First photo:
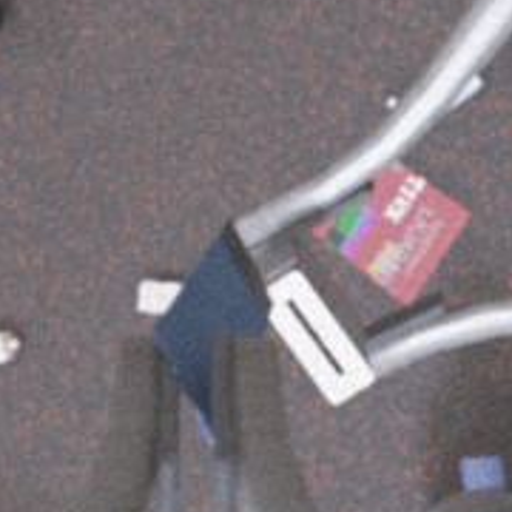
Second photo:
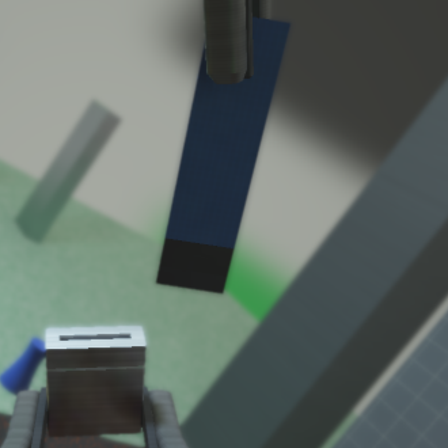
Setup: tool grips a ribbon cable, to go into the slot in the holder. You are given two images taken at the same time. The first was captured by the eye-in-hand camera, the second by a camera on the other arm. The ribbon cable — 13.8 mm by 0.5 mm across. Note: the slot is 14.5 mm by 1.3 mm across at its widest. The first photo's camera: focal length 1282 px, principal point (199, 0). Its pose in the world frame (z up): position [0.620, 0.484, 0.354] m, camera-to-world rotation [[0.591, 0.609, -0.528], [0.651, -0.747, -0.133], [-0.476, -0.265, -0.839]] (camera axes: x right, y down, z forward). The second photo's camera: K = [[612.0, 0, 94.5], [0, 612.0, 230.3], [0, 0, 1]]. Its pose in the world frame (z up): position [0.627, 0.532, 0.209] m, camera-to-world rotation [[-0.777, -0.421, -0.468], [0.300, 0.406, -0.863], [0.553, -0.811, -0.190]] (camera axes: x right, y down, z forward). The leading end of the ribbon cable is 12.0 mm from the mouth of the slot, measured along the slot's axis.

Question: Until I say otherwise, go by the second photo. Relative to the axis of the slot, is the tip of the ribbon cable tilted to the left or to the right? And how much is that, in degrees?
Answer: left, 8°
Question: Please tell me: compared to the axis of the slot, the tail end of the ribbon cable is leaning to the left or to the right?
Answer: right
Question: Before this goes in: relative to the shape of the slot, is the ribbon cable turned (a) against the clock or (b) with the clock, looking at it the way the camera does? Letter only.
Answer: b
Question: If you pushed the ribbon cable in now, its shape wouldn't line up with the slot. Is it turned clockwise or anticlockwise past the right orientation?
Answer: It's turned clockwise past it.
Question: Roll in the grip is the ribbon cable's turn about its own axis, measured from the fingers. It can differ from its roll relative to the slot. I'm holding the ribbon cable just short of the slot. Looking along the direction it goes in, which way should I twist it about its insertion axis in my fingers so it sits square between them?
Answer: Clockwise
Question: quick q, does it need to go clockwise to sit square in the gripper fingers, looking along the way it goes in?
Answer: yes
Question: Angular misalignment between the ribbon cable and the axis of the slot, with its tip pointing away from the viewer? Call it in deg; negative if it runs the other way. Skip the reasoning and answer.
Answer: -4
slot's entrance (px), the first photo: (315, 338)
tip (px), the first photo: (252, 261)
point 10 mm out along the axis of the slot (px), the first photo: (318, 365)
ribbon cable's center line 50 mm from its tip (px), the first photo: (187, 380)
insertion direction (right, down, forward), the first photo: [0.05, -0.13, 0.99]
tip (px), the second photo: (189, 288)
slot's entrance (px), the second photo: (95, 336)
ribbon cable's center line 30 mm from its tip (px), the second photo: (222, 142)
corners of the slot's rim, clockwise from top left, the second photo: (60, 336), (129, 334), (130, 337), (60, 339)
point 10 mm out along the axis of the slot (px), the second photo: (95, 295)
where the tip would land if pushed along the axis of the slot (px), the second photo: (185, 338)
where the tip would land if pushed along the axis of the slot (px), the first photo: (253, 235)
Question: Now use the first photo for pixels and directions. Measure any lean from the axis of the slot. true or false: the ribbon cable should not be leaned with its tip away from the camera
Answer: true
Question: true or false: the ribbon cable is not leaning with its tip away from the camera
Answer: false
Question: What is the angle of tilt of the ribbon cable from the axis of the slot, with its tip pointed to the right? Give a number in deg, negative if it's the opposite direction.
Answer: 7
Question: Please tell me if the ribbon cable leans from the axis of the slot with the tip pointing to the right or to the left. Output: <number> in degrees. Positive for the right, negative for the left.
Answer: 7
